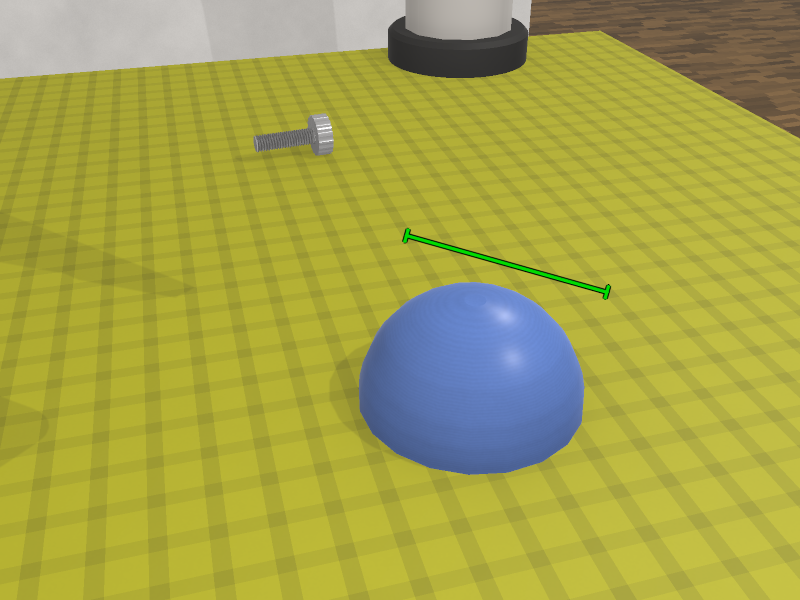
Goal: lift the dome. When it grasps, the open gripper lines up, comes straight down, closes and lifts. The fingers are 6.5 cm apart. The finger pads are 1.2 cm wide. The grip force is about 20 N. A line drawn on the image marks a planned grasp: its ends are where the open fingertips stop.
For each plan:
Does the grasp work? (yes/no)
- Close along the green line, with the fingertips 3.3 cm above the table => no
